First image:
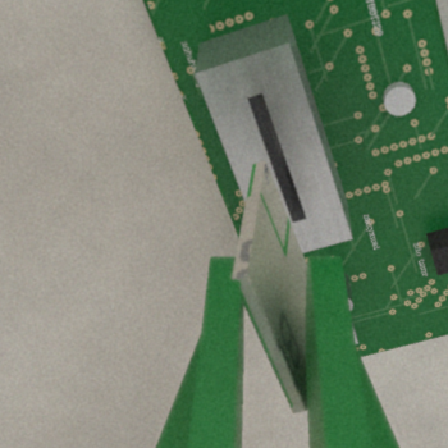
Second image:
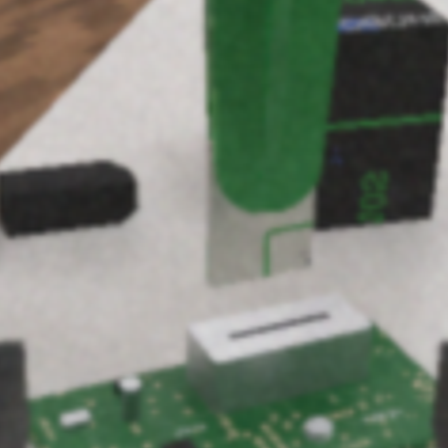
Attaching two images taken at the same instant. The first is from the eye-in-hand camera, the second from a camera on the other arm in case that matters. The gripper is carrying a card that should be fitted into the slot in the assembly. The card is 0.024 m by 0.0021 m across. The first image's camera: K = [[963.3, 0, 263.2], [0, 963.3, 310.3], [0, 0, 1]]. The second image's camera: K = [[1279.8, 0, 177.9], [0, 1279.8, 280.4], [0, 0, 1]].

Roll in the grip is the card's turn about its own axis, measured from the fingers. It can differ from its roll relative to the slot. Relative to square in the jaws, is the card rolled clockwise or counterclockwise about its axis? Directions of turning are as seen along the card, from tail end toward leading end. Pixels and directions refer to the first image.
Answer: Counterclockwise
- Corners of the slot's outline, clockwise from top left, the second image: (226, 334), (325, 312), (331, 317), (231, 340)

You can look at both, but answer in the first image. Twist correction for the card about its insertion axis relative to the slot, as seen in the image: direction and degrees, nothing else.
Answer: clockwise 2°

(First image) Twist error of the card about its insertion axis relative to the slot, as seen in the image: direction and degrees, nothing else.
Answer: counterclockwise 2°
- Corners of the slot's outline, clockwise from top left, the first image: (247, 98), (262, 93), (306, 218), (292, 222)
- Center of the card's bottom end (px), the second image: (259, 276)
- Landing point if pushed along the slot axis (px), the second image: (257, 329)

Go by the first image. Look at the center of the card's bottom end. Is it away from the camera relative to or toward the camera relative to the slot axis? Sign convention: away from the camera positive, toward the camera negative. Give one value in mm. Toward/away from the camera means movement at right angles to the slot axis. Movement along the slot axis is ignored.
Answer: +5

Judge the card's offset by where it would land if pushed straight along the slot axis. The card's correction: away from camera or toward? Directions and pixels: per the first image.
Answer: Toward the camera.
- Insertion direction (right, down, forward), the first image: [0.00, -0.58, 0.82]
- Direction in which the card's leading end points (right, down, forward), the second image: [0.01, 0.90, 0.43]
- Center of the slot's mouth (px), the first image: (278, 160)

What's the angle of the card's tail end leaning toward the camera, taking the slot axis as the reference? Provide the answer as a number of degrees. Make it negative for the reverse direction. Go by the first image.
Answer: 0

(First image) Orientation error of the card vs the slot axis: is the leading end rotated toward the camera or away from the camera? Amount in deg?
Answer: 0 degrees
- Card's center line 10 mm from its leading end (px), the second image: (260, 233)

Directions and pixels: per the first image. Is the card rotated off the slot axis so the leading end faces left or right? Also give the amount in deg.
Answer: 4 degrees right

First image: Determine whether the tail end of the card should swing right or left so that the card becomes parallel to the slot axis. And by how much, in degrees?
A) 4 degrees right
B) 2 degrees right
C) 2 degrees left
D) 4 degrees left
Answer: A
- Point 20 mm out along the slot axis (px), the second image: (283, 245)
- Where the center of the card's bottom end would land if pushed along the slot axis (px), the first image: (283, 187)
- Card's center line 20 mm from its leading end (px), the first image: (276, 297)
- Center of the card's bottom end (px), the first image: (285, 226)
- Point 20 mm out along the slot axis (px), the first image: (279, 220)
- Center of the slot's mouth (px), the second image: (279, 325)
